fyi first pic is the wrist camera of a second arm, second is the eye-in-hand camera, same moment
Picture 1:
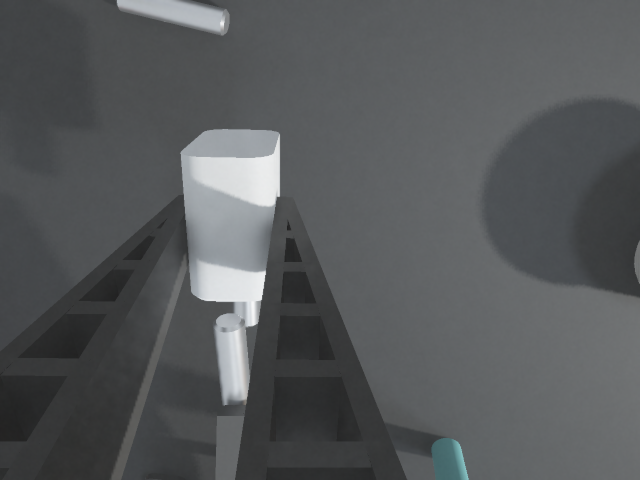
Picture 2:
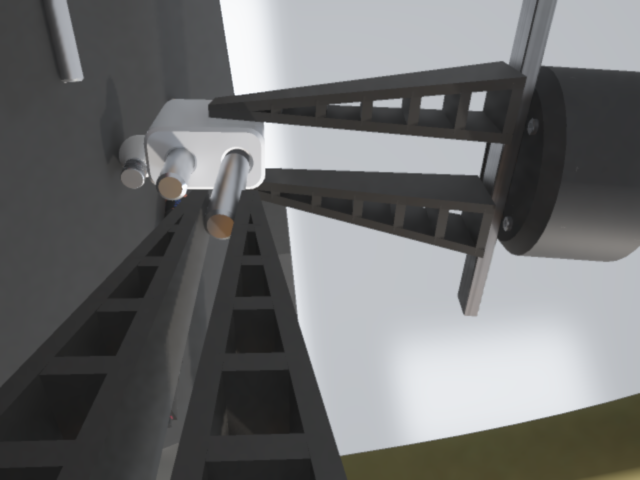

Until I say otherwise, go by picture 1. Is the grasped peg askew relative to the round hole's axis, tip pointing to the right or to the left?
Left

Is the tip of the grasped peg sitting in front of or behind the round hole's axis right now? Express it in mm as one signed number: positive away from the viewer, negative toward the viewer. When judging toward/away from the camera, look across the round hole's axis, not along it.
0.6

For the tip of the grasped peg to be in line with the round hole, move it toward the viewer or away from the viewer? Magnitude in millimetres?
Toward, 0.6 mm

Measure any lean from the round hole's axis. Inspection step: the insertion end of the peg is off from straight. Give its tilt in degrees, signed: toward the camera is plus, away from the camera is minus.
3°

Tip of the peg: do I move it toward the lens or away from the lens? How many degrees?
Away from the lens, 3°

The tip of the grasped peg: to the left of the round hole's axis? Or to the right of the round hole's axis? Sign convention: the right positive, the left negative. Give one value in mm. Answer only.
-2.8
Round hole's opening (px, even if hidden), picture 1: x=237, y=287
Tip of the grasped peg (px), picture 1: x=228, y=320
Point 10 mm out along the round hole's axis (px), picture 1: x=238, y=320
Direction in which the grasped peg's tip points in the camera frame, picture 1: [-0.01, -0.91, -0.42]
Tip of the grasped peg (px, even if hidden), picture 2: x=235, y=165
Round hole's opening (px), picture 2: x=237, y=162
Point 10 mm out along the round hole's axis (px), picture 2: x=236, y=173
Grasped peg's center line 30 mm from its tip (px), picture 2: x=224, y=211
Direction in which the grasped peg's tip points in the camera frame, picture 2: [-0.05, -0.52, 0.85]
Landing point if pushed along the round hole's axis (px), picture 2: x=236, y=154
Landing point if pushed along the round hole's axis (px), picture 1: x=227, y=286
